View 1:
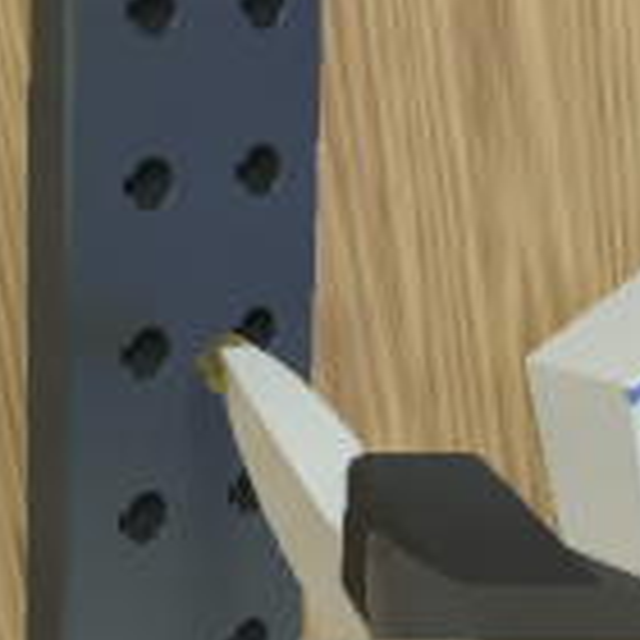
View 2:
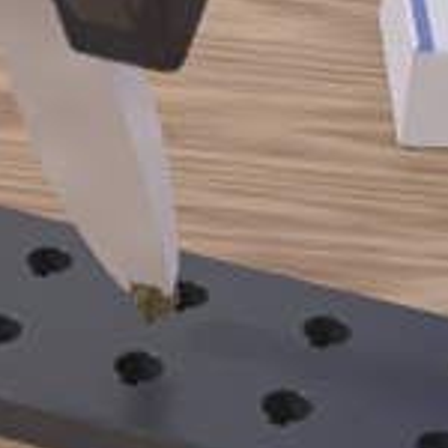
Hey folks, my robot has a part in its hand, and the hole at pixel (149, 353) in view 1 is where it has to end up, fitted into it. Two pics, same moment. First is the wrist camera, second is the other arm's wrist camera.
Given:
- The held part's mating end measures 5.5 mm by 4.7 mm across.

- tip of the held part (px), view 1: (228, 357)
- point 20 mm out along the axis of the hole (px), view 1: (298, 404)
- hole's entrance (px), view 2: (139, 365)
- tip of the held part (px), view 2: (157, 298)
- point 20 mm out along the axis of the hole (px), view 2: (145, 211)
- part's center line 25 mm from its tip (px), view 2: (120, 197)
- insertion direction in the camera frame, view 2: [-0.01, 0.71, 0.70]
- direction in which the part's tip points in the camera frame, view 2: [0.18, 0.24, 0.95]
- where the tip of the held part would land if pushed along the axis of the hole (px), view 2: (155, 339)
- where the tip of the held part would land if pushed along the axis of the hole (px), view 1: (189, 345)
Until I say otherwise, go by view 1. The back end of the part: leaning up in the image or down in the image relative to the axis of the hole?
down
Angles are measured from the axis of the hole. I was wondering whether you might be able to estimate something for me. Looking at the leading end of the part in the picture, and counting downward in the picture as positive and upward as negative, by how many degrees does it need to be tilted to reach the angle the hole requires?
+13°
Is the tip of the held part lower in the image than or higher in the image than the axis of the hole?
higher
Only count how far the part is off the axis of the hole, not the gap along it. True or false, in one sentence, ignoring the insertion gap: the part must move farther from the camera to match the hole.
False, it must not move farther from the camera.
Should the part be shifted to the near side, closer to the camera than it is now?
Yes
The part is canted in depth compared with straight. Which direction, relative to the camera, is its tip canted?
Away from the camera
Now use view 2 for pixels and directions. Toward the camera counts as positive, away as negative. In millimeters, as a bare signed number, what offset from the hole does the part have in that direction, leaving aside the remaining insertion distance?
-5.0
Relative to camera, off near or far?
Far
